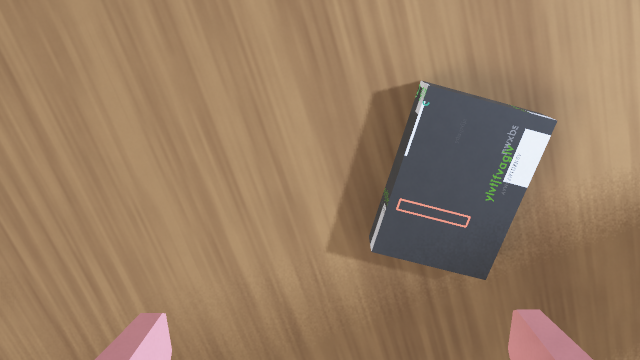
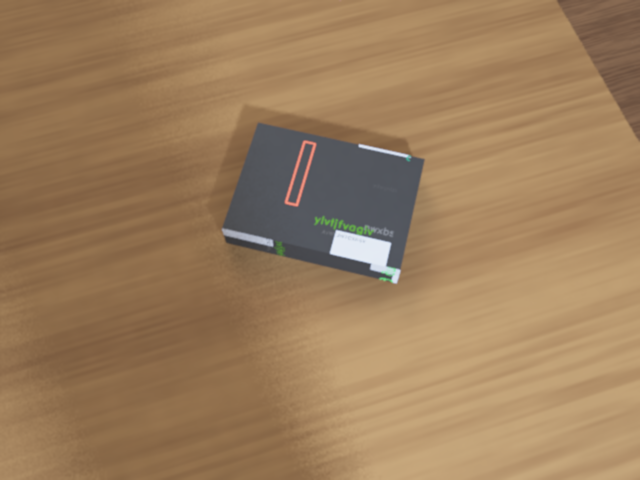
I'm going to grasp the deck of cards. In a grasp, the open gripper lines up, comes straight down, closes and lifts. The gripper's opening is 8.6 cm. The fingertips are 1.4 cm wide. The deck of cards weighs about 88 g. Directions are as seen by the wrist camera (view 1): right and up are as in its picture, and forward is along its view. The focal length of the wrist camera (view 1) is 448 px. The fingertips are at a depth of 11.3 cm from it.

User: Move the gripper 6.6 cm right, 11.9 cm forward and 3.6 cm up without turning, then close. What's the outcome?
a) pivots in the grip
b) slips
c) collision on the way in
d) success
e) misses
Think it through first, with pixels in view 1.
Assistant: Open fingertips: (372, 185) and (539, 182)
Their height above the table: 1.4 cm
Way in: clear.
The fingers overlap it by 0.5 cm from their tips.
Width at the pads: 7.1 cm
Once gripped, the pads press on it about 15° from head-on.
Weight: about 88 g
Center of mass: (454, 183), 0.1 cm horizontally from the middle of where it's gripped
The pads can hold that.
Answer: d

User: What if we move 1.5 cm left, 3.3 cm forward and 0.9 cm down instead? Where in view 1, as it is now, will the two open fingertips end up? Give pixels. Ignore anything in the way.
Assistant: (156, 325) and (419, 323)

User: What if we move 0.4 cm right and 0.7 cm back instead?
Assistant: (176, 342) and (542, 340)

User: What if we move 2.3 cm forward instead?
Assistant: (194, 306) and (477, 304)

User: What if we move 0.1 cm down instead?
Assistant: (169, 335) and (510, 333)

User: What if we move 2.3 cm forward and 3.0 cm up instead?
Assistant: (194, 207) and (478, 203)

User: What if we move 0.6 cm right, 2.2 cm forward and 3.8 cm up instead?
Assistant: (212, 183) and (499, 178)
